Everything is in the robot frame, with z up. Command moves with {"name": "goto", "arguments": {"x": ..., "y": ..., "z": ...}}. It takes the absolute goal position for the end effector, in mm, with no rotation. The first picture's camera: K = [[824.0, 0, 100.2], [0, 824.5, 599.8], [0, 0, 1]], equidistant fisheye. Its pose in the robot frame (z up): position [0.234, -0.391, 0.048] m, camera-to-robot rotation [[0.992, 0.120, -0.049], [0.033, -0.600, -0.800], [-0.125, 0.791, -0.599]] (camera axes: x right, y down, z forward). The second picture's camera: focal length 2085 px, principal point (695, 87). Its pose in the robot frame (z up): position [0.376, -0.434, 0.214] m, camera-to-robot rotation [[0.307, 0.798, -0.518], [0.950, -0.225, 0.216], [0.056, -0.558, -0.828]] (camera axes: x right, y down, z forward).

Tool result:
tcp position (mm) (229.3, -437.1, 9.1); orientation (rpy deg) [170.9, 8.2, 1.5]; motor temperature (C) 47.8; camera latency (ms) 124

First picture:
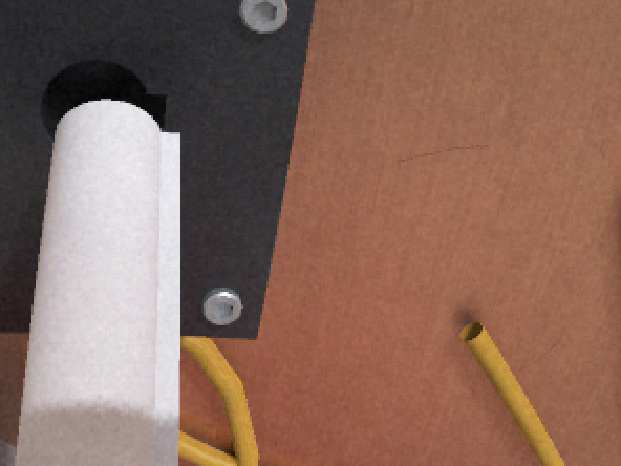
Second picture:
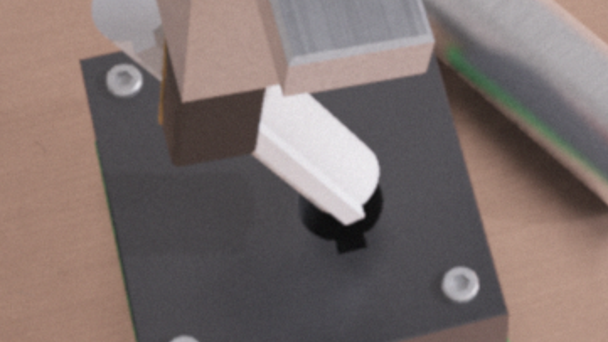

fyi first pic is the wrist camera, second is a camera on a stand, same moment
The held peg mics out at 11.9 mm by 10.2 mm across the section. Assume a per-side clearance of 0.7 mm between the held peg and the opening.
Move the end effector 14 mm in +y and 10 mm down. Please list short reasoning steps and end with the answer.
Now at (229.3, -437.1, 9.1)
Move by (0.0, 14.0, -10.0)
x: 229.3 + 0.0 = 229.3
y: -437.1 + 14.0 = -423.1
z: 9.1 - 10.0 = -0.9
Answer: {"name": "goto", "arguments": {"x": 229.3, "y": -423.1, "z": -0.9}}
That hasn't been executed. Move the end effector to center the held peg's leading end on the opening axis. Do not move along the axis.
{"name": "goto", "arguments": {"x": 228.2, "y": -437.8, "z": 9.3}}
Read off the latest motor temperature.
47.8 C
